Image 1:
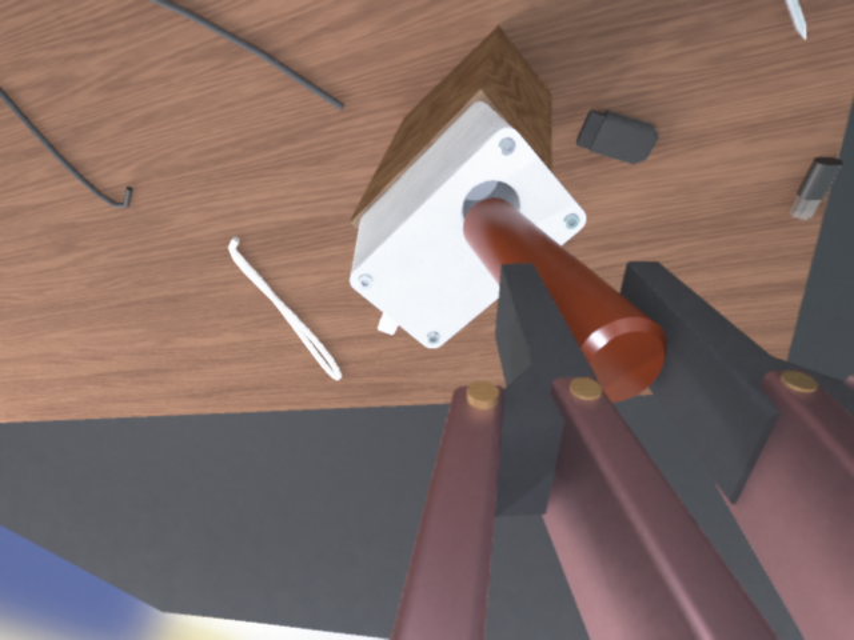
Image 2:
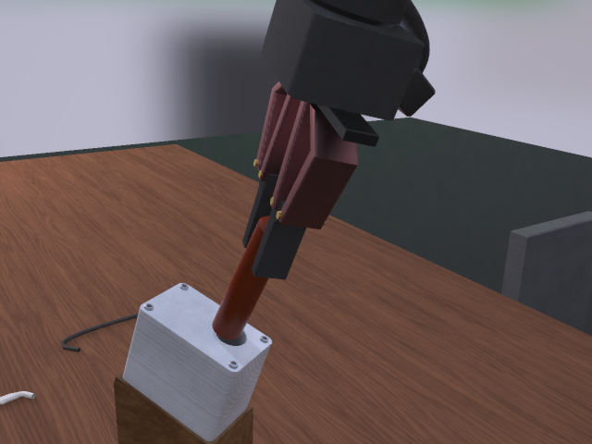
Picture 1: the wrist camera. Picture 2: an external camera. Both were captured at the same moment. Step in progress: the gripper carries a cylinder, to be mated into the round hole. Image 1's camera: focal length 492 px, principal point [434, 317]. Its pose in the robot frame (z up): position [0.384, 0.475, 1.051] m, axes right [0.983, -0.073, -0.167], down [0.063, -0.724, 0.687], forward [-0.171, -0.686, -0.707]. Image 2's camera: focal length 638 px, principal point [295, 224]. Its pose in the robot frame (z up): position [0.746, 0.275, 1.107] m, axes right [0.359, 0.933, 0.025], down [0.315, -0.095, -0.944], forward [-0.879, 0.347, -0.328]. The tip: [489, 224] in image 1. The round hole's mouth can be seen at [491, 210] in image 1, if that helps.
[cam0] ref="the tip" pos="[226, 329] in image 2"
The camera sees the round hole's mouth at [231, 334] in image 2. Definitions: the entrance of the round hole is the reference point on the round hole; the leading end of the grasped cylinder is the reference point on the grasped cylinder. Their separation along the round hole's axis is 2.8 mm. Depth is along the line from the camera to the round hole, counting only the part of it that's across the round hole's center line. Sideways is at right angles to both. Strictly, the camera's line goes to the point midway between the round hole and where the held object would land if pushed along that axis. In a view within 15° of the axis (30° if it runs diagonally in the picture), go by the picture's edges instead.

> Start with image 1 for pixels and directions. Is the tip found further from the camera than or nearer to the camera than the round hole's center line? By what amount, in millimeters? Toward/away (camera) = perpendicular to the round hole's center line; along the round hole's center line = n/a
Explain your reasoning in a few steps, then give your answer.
Image 1: tip at [489, 224], round hole at [491, 210]
Image 2: tip at [226, 329], round hole at [231, 334]
Let g be the gap along the axis, d the offset away from image 1's camera, and s the offset to the right in image 1
s ≈ -3.1 mm
In image 1 it looks 4.3 mm out along the axis: 0.37 g + 0.93 d + 0.02 s = 4.3
In image 2 it looks 1.8 mm out along the axis: 0.79 g - 0.47 d - 0.39 s = 1.8
Solving: g = 2.9 mm, d = 3.6 mm
Final answer: further, 3.6 mm
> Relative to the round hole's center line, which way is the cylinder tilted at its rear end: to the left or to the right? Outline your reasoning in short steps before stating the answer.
Tip at [489, 224]
50 mm back along its center line: [541, 279]
If it were straight, that would be at [518, 288]
The difference has a component of 24.6 px to the right
At about 3.65 px/mm, that's 24.6 / 3.65 = 6.7 mm
Its rear end leans asin(6.7 / 50) = 8° that way, so its tip points to the left
Final answer: right
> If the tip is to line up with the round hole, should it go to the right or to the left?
right
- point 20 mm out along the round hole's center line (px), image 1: [501, 229]
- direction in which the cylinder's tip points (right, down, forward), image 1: [-0.20, -0.47, 0.86]
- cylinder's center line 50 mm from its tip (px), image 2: [250, 277]
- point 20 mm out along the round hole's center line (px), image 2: [239, 311]
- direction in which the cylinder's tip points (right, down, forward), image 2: [-0.38, 0.76, 0.54]
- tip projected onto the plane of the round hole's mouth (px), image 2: [225, 332]
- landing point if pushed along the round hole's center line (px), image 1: [487, 222]
